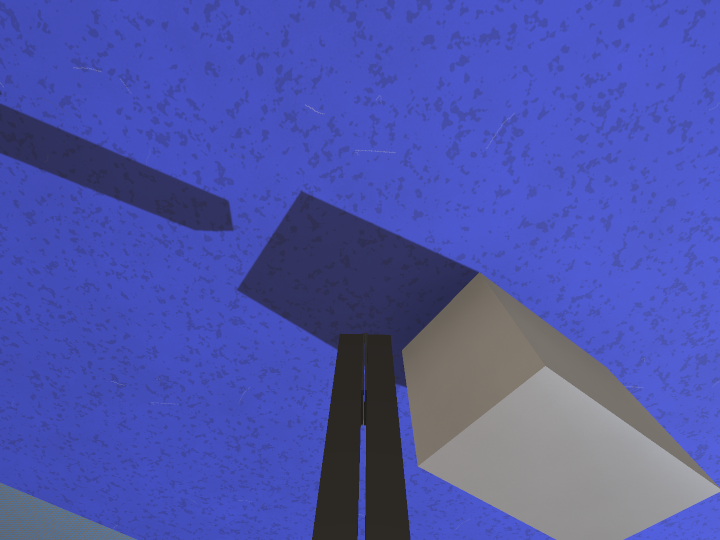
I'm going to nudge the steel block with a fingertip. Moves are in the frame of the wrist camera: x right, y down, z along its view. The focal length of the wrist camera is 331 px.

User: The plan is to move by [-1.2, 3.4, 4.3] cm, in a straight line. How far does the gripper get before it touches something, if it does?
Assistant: All the way
